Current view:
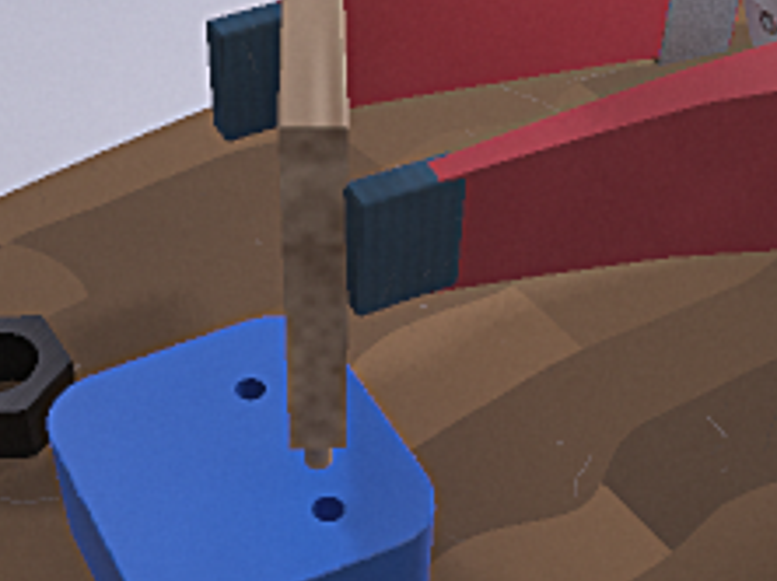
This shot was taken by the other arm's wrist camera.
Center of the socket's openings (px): [288, 446]
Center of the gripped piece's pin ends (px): [317, 397]
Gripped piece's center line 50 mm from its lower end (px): [314, 149]
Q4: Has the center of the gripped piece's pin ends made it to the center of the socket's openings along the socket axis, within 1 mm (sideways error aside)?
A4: No
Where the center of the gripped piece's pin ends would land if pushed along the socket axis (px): [318, 416]
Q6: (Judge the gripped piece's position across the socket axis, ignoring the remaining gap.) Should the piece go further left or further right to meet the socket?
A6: left
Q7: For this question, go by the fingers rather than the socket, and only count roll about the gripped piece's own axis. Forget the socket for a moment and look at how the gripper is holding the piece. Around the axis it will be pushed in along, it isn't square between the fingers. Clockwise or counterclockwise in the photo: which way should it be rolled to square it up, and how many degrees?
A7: counterclockwise, 26 degrees
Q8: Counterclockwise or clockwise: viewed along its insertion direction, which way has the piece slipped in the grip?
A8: It has slipped clockwise in the grip.
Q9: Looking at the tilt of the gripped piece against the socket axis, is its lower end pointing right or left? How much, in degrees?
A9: 0°
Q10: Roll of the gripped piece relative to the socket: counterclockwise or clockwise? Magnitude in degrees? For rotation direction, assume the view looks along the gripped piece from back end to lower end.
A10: Clockwise, 26°
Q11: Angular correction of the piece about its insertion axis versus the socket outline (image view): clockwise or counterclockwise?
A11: counterclockwise
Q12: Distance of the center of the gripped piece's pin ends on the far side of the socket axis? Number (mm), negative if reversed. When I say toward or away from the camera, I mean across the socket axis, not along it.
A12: 6.8
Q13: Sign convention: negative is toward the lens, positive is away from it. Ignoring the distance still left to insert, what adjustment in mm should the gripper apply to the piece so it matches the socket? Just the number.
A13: -6.8
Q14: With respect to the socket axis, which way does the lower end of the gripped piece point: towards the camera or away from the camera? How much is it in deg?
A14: Towards, 2°
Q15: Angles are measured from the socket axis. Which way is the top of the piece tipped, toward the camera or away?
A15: away
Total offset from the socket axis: 8.5 mm
